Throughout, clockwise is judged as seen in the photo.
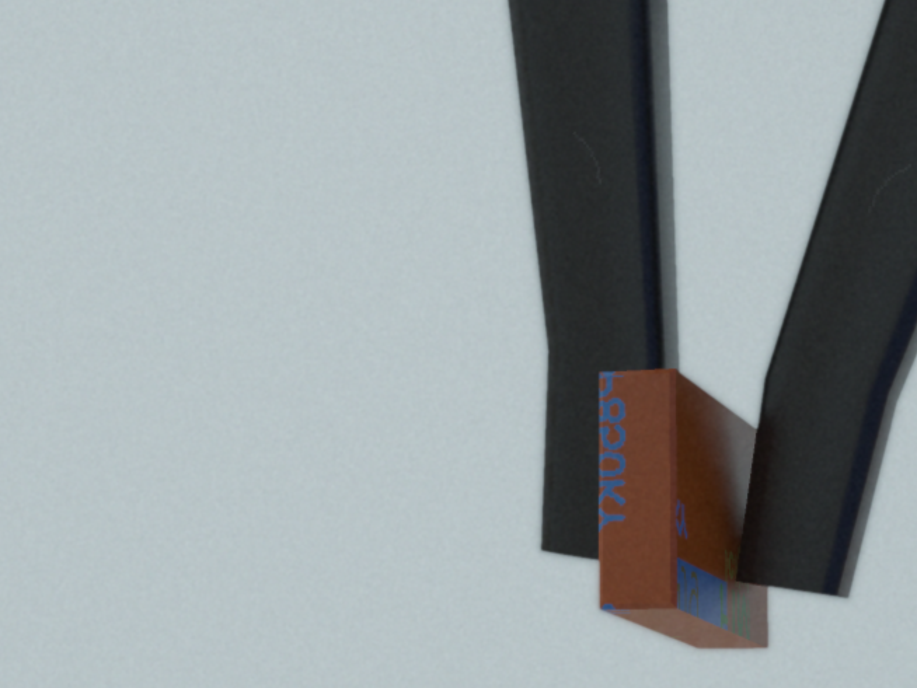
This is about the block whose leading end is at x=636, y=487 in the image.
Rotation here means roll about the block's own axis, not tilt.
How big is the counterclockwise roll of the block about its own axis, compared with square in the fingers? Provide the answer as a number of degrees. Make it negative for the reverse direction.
9
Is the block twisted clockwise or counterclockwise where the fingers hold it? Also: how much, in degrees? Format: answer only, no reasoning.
9 deg counterclockwise
